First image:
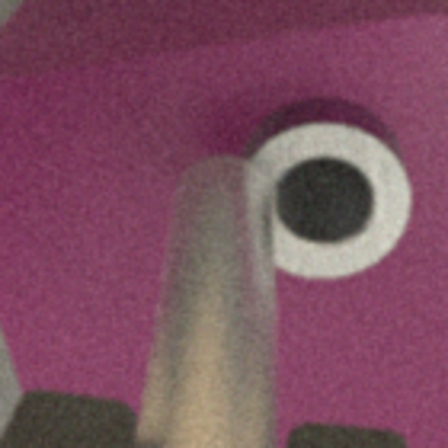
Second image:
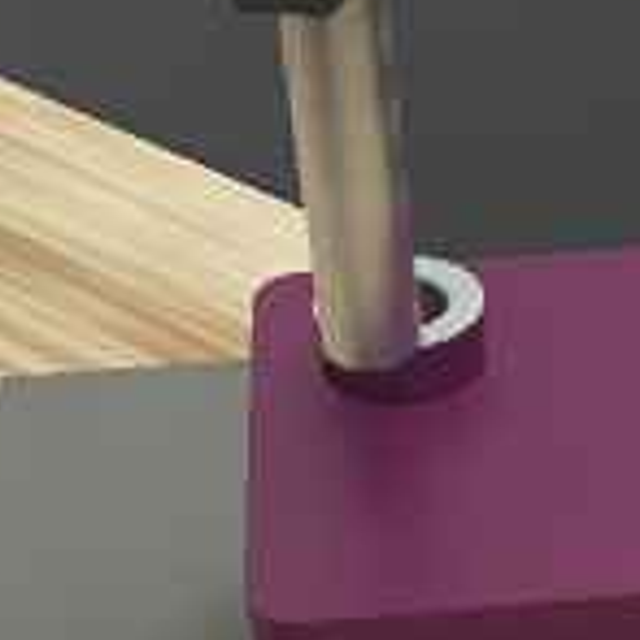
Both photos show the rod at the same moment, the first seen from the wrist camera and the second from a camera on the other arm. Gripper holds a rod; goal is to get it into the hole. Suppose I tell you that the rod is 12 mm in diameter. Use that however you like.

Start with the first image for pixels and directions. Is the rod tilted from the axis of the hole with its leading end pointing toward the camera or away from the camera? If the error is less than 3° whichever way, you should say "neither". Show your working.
Leading end at (224, 193)
30 mm back along its center line: (215, 325)
If it were straight, that would be at (204, 332)
The difference has a component of 7.0 px toward the camera
At about 8.27 px/mm, that's 7.0 / 8.27 = 0.8 mm
Its back end leans asin(0.8 / 30) = 2° that way, so its leading end points away from the camera
=> neither
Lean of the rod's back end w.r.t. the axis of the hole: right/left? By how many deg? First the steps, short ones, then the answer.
Leading end at (224, 193)
30 mm back along its center line: (215, 325)
If it were straight, that would be at (204, 332)
The difference has a component of 11.0 px right
At about 10.09 px/mm, that's 11.0 / 10.09 = 1.1 mm
Its back end leans asin(1.1 / 30) = 2° that way, so its leading end points left
=> right, 2°
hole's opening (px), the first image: (323, 203)
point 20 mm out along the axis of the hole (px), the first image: (326, 290)
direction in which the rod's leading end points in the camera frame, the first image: [0.07, -0.38, 0.92]
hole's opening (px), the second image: (399, 301)
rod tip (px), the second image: (374, 353)
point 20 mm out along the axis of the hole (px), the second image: (387, 163)
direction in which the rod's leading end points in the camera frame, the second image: [0.03, 0.81, 0.59]
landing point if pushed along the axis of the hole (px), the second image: (374, 356)
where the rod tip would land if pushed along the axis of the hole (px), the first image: (224, 192)
